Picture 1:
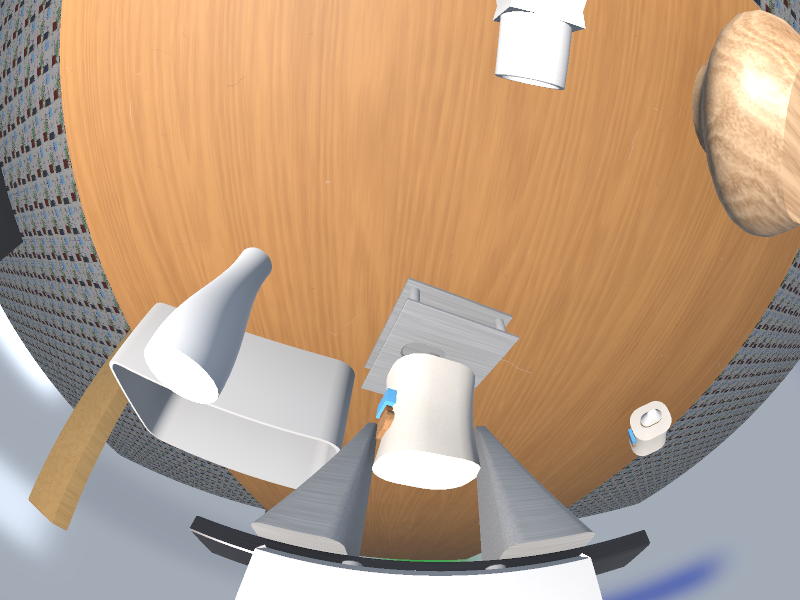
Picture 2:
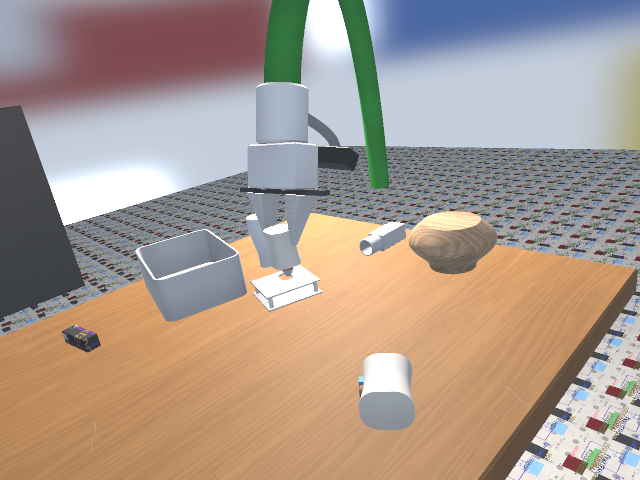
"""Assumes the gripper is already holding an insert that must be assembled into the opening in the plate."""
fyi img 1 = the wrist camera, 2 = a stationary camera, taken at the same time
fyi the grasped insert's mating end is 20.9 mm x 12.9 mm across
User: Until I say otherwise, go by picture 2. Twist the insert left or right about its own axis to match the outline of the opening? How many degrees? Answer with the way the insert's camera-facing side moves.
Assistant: left, 2.6°
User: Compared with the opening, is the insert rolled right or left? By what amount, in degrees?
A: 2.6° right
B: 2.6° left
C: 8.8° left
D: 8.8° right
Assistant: A
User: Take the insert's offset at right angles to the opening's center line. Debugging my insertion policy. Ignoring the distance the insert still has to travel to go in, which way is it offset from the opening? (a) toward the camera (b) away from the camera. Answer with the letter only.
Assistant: a
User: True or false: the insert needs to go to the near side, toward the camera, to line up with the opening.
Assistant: False
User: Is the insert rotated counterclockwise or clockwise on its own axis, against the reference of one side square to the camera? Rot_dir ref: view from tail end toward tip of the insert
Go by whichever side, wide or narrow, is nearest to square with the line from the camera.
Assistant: counterclockwise
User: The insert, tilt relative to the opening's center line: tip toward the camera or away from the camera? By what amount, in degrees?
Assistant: toward, 2.7°
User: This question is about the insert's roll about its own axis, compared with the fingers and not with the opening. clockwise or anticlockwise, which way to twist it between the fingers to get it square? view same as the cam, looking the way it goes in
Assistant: anticlockwise
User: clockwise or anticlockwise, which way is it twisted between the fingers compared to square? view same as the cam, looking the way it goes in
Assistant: clockwise
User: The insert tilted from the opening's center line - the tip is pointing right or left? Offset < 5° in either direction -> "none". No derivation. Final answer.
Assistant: none
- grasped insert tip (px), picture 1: (431,356)
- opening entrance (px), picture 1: (423,355)
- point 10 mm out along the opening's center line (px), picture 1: (423,371)
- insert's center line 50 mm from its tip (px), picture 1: (427,448)
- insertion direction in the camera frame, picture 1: [0.05, -0.61, 0.79]
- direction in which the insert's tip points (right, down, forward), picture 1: [0.10, -0.59, 0.80]
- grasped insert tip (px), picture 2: (288,275)
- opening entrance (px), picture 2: (285,276)
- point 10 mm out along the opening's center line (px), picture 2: (284,269)
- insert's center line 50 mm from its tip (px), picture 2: (280,237)
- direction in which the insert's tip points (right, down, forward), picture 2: [0.17, 0.94, 0.30]
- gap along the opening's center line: 1.7 mm
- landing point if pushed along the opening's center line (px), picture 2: (288,276)
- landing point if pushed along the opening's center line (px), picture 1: (431,354)
